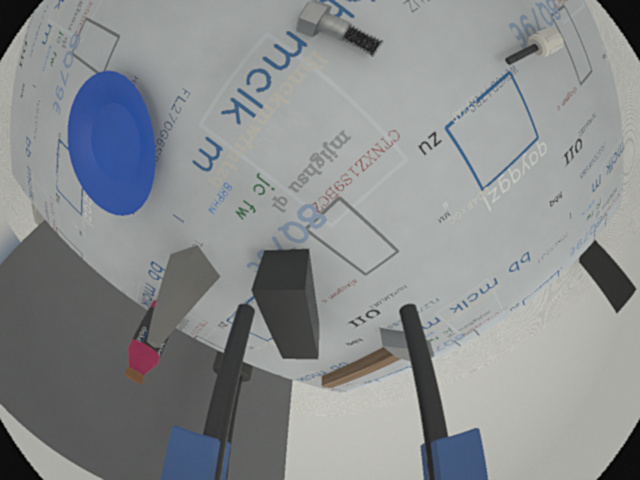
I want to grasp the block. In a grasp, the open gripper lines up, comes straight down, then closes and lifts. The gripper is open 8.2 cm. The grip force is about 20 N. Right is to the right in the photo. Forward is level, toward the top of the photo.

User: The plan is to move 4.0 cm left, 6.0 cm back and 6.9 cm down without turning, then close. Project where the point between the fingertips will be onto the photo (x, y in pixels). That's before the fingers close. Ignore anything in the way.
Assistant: (284, 289)

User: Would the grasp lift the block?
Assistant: Yes.

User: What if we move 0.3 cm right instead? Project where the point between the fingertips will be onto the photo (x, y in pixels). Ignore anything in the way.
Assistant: (331, 311)

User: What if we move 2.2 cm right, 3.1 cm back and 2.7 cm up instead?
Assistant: (363, 375)
